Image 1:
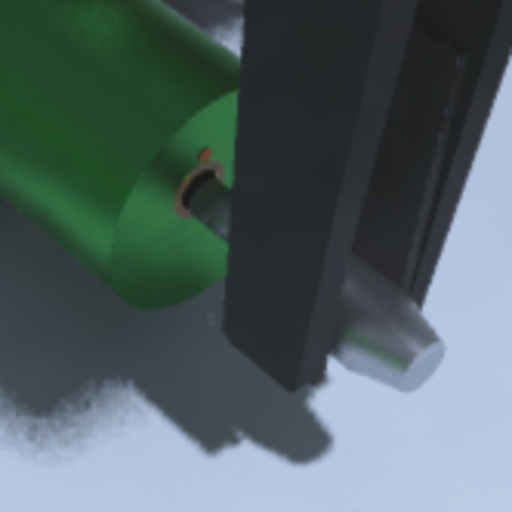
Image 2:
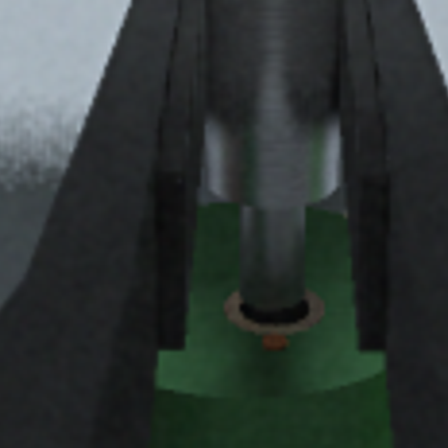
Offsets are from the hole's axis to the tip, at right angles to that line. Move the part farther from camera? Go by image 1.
No
